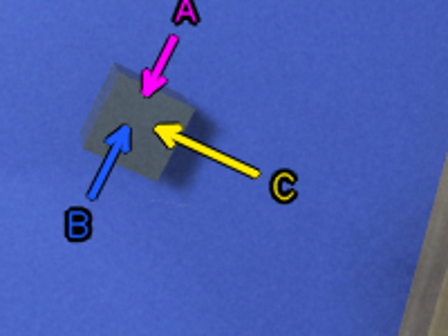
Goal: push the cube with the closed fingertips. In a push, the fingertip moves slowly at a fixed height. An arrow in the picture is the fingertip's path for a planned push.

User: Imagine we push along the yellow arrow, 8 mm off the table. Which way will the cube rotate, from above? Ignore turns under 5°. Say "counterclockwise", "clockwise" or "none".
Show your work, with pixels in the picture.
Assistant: The push goes from (255, 174) to (158, 128).
In the picture, it goes mostly left.
The center of mass is at (134, 120). Projected to the push's height, it's at (132, 116).
The push's line passes through the center of mass.
Pushing left, through the center of mass, slides it with almost no turn.
Answer: none
